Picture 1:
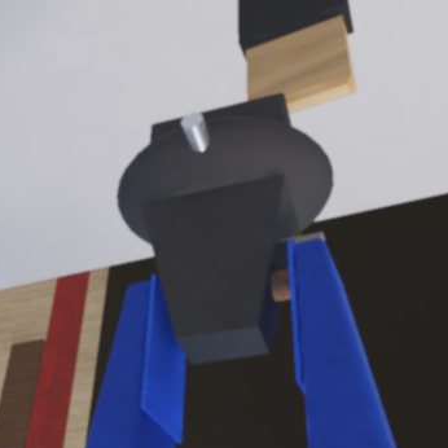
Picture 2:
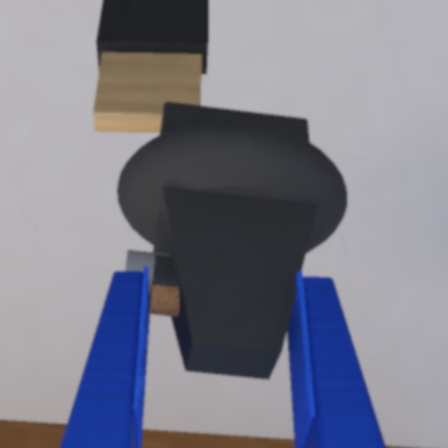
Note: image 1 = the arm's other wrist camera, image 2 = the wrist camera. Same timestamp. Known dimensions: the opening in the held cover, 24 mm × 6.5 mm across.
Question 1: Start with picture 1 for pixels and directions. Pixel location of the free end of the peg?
(301, 104)
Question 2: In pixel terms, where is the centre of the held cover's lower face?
(222, 129)
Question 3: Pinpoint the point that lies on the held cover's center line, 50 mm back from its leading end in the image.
(222, 312)
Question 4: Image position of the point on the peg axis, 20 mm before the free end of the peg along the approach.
(307, 169)
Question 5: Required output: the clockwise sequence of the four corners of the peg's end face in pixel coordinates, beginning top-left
(255, 114), (347, 83), (350, 93), (258, 123)
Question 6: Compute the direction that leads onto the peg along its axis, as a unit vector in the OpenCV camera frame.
[0.05, -0.81, 0.58]
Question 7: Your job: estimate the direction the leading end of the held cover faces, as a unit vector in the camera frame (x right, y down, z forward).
[0.04, -0.81, 0.58]
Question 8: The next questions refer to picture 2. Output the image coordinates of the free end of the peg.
(146, 127)
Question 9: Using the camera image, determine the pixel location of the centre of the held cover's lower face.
(231, 132)
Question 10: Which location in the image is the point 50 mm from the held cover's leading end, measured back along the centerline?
(232, 326)
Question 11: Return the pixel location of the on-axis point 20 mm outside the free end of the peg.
(140, 194)
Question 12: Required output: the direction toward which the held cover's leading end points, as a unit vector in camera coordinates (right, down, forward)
[0.06, -0.82, 0.57]
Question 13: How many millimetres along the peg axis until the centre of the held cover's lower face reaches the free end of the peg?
1 mm
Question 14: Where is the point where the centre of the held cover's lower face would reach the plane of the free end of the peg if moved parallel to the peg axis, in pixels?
(231, 131)
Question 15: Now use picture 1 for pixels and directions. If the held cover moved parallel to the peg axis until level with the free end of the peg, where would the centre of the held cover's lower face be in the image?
(222, 128)
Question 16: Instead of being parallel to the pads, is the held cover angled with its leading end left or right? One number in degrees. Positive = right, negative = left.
0
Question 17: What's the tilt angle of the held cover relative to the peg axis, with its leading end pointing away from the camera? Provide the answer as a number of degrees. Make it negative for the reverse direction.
0
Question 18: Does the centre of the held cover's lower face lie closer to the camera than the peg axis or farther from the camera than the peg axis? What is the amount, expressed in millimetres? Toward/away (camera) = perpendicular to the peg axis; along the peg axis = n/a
Farther, 5 mm
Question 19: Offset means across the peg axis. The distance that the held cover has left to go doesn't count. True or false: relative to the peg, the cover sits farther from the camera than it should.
True
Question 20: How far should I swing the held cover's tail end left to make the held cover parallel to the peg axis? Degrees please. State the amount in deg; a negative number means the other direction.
0
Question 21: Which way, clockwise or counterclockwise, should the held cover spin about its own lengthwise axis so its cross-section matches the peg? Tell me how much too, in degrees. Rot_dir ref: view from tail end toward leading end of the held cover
Counterclockwise, 6°
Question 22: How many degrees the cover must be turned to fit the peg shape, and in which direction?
6° counterclockwise
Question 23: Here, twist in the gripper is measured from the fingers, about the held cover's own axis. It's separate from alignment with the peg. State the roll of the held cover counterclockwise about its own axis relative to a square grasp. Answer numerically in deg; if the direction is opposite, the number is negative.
-6
